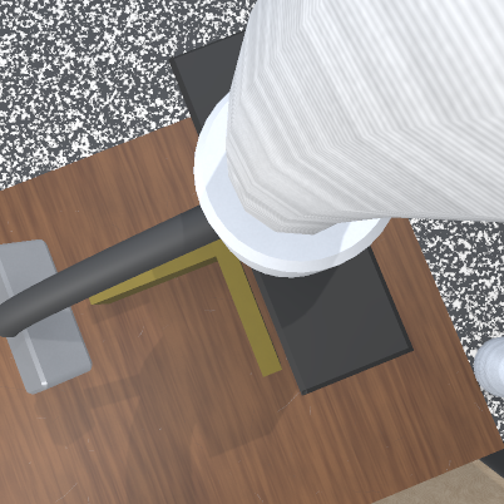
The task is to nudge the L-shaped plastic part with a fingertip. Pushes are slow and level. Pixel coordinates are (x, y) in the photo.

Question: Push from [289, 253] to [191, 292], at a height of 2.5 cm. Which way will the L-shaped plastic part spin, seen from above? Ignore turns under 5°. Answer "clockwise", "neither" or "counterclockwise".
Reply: neither

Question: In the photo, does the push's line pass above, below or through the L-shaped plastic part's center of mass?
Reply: Through it

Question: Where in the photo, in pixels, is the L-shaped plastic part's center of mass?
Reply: [203, 288]

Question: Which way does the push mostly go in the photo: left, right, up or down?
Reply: left
